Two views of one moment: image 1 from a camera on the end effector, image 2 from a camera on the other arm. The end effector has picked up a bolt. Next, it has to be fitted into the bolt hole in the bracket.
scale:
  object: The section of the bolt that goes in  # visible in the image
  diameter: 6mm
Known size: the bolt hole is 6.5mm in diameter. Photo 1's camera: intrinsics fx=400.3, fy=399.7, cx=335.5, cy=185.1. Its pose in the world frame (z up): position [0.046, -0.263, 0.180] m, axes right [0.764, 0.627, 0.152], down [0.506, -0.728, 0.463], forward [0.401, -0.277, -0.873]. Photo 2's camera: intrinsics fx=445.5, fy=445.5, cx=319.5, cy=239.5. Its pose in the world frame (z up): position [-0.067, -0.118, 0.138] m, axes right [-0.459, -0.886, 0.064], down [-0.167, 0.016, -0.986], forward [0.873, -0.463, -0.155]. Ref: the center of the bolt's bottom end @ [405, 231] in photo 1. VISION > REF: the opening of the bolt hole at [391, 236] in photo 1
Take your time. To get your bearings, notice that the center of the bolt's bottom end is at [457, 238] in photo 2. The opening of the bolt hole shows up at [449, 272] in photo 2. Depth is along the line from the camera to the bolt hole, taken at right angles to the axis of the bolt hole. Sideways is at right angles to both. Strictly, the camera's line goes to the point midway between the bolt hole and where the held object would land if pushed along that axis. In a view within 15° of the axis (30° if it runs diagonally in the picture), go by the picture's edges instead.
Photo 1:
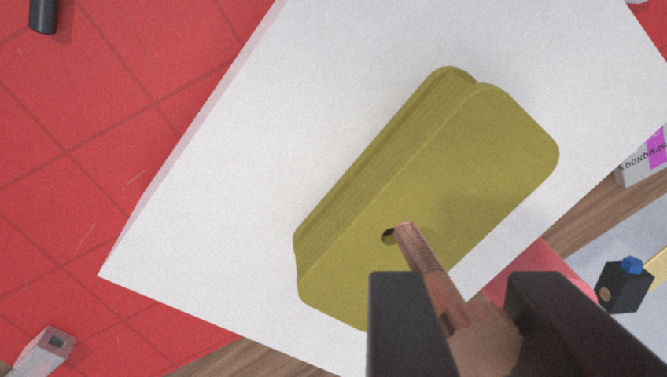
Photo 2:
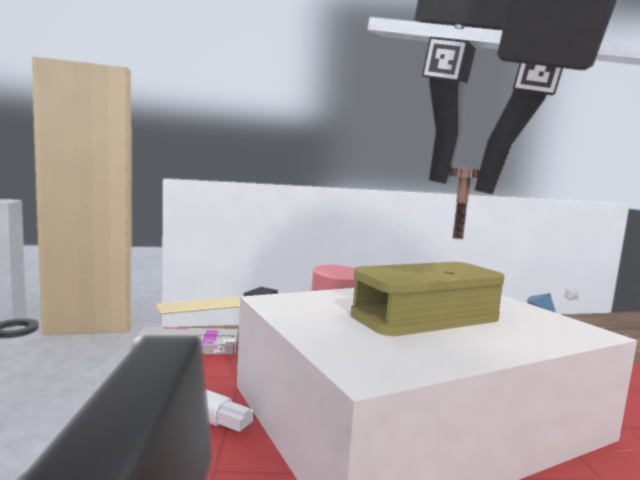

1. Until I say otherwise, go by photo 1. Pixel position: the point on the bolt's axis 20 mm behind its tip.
[438, 288]
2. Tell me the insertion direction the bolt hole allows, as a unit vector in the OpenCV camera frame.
[-0.15, -0.46, 0.87]
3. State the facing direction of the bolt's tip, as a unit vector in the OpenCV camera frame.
[-0.14, -0.42, 0.90]
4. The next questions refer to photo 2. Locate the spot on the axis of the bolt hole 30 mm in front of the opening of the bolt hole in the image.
[455, 219]
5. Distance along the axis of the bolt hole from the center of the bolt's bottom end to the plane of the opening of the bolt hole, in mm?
22.1 mm
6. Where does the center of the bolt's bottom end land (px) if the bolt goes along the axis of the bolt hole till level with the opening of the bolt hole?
[453, 280]
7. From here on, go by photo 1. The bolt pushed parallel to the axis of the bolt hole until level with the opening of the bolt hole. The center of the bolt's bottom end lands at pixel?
[381, 186]
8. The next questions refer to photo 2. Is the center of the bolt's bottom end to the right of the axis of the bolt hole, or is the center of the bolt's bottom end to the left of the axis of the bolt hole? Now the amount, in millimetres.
2.4 mm right
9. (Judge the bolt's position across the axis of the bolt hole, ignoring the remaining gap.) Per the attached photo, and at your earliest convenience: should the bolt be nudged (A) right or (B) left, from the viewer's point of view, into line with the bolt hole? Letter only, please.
B
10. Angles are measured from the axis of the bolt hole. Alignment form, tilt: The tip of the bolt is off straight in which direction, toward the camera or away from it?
The tip is off straight by 3° away from the camera.
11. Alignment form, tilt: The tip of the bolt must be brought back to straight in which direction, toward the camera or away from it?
The tip must be brought back 3° toward the camera.
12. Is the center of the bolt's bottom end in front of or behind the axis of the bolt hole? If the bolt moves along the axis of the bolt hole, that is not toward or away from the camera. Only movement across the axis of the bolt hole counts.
In front
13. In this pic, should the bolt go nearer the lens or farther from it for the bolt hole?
Farther
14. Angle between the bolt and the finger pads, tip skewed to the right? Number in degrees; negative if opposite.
+8
